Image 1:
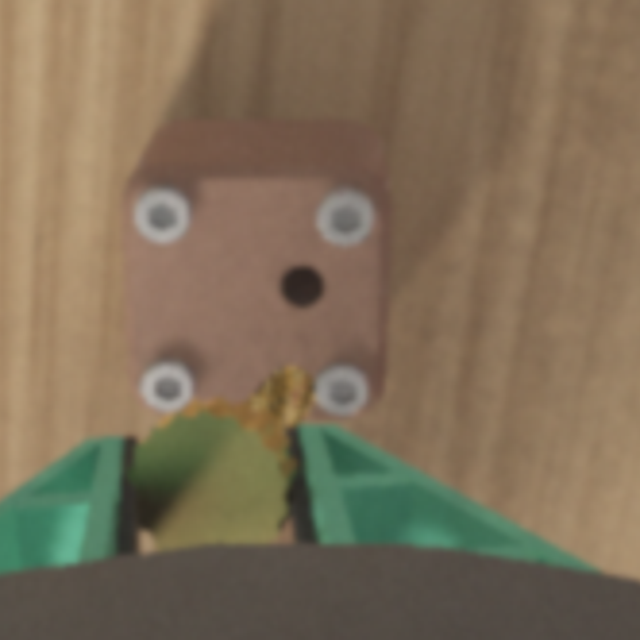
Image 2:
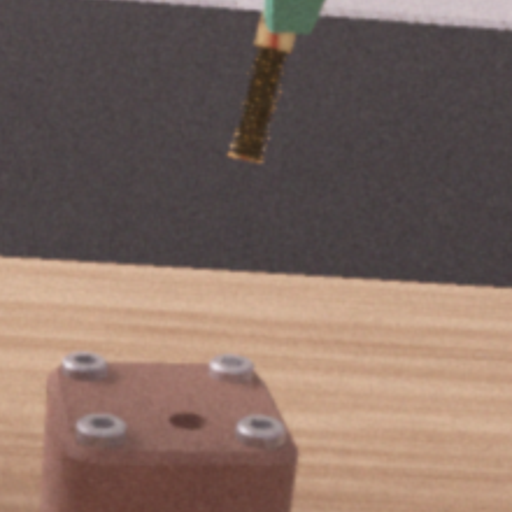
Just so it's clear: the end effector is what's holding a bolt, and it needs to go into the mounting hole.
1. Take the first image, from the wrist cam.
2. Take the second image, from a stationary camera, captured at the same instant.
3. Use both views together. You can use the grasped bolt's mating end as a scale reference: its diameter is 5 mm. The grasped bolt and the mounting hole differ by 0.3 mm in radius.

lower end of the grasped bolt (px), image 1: (291, 390)
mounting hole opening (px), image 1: (302, 286)
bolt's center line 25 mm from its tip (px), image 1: (220, 475)
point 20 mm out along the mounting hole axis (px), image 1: (297, 353)
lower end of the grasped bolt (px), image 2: (246, 159)
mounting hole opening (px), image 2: (188, 421)
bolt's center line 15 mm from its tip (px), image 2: (273, 45)
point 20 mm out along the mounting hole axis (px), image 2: (201, 288)
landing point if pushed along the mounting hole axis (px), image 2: (217, 421)
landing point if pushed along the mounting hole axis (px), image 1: (301, 253)
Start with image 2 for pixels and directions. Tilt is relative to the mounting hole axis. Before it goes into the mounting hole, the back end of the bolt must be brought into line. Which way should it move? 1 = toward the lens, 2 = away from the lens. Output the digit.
1
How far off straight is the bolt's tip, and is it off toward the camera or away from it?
13°, toward the camera
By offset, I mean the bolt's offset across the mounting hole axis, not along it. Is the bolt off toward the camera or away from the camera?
away from the camera
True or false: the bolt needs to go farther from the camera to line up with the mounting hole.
False
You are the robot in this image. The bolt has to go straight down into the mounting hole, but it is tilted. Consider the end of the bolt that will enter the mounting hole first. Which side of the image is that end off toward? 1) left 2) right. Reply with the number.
1
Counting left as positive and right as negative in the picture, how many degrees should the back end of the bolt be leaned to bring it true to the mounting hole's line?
8°
